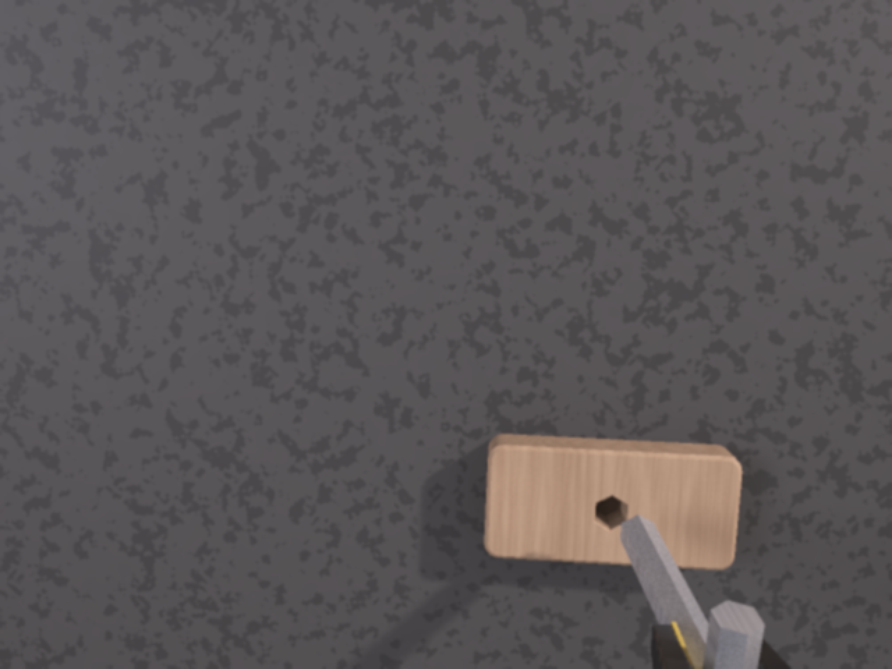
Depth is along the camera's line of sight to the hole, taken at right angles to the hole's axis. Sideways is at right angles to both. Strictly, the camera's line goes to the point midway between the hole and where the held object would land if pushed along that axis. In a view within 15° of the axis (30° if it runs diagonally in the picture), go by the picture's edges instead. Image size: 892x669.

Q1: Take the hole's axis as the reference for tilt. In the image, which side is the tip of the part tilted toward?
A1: Left
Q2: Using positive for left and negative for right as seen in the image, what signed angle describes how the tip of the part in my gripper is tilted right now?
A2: 2.5°
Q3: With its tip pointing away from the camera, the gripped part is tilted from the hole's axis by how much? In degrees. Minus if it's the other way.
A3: -15.1
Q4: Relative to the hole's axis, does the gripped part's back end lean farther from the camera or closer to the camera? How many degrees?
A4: farther, 15.1°
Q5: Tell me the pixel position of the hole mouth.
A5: (611, 513)
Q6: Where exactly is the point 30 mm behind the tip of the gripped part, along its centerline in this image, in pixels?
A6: (683, 624)
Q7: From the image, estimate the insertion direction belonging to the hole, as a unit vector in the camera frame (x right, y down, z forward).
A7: [0.06, -0.14, 0.99]
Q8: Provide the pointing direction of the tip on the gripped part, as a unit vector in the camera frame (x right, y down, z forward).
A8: [-0.08, -0.36, 0.93]
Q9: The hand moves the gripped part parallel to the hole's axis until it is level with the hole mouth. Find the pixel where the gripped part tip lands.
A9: (627, 508)
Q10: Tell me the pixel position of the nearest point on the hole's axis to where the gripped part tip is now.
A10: (618, 533)
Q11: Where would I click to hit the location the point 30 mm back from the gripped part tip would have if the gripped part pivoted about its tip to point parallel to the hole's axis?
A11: (662, 591)
